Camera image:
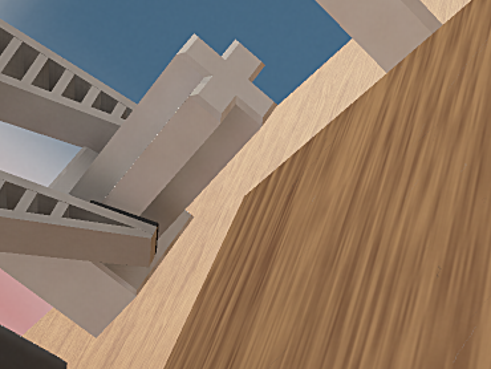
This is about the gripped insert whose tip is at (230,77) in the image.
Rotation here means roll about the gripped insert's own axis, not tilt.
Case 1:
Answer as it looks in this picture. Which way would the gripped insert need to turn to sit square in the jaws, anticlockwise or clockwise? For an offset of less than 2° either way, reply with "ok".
anticlockwise
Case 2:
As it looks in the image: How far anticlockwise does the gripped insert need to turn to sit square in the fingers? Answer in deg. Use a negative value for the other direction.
7.0
